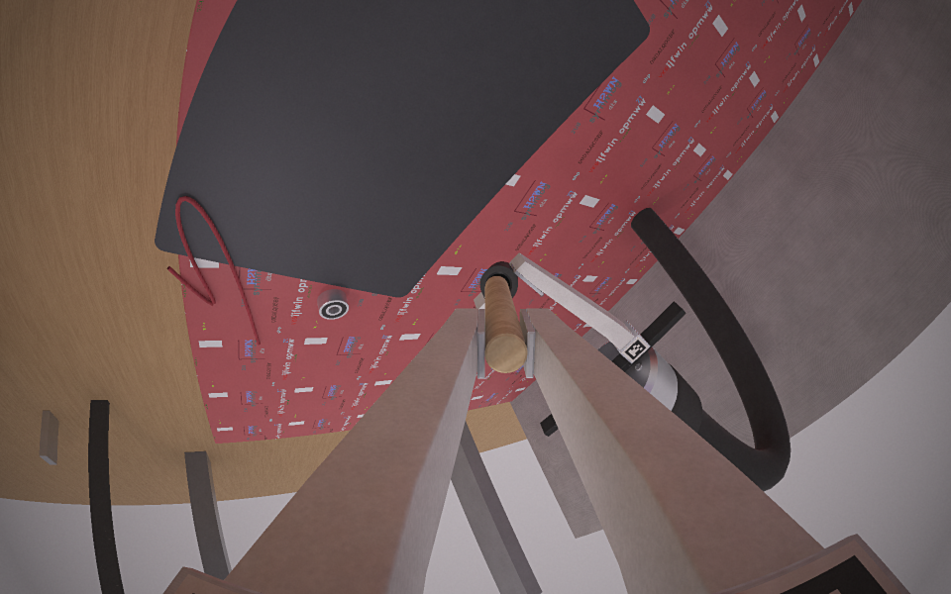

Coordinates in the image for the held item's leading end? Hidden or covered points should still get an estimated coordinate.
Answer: (496, 287)
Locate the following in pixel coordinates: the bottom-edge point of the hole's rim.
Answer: (498, 295)
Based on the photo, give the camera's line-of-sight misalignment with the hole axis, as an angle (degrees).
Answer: 7 degrees
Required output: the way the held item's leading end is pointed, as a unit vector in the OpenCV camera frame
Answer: [0.03, -0.22, 0.98]
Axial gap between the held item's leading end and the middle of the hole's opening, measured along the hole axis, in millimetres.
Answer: Unclear from nearly end-on: about 11 to 31 mm. A look from the side would settle it.
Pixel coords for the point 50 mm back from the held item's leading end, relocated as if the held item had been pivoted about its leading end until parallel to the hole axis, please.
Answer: (487, 307)
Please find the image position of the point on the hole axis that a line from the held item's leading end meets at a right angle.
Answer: (495, 292)
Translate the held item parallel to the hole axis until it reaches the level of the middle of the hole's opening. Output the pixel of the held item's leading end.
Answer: (499, 280)
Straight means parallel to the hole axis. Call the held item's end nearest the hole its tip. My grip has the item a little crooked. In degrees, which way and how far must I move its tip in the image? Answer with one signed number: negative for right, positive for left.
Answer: -5°
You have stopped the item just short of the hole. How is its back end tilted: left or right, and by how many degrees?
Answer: Right, 5°
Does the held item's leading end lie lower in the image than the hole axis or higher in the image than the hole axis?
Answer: Higher
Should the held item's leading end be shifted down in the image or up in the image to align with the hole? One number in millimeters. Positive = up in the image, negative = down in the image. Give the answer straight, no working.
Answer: -2
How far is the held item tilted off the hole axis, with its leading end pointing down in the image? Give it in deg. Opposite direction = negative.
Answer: -4
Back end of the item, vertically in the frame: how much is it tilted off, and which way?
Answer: 4°, down
